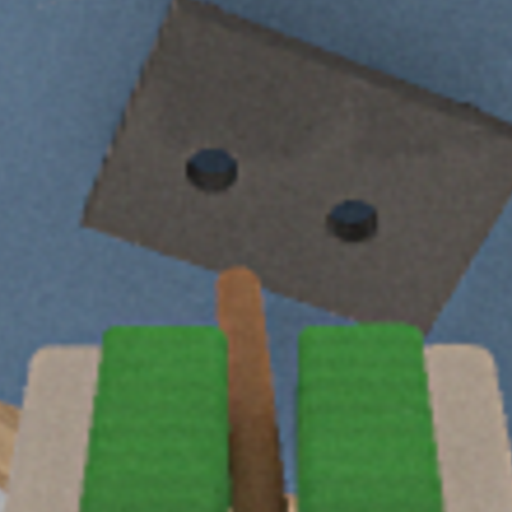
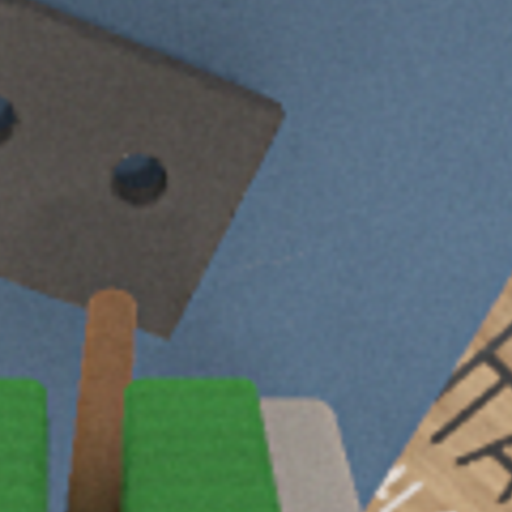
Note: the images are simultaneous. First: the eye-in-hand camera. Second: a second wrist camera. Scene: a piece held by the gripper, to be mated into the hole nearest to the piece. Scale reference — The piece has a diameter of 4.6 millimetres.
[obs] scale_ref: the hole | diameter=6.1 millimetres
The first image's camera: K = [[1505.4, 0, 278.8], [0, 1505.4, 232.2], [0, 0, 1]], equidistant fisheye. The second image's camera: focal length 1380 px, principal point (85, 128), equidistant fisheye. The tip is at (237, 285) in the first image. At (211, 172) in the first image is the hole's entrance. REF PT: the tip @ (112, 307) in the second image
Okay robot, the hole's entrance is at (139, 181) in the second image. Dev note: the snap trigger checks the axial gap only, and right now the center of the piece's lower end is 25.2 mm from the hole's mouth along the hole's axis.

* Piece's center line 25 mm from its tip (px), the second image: (97, 484)
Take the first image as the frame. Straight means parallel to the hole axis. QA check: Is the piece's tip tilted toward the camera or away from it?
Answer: The tip is tilted 6° away from the camera.
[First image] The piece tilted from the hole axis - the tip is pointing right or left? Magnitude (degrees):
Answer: Left, 3°
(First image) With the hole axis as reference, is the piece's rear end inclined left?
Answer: No
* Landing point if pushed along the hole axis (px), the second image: (108, 197)
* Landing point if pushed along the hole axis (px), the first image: (241, 157)
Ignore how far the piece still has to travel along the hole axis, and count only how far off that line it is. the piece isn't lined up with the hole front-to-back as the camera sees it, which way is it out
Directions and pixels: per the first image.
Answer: forward, toward the camera
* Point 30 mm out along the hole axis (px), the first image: (202, 330)
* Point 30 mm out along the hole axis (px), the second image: (151, 313)
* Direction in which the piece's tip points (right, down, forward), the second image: [0.07, -0.46, 0.89]
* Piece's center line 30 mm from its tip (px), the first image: (255, 463)
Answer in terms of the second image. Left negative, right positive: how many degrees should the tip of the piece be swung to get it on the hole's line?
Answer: -4°
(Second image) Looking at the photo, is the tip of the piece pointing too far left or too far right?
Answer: It's pointing too far right.
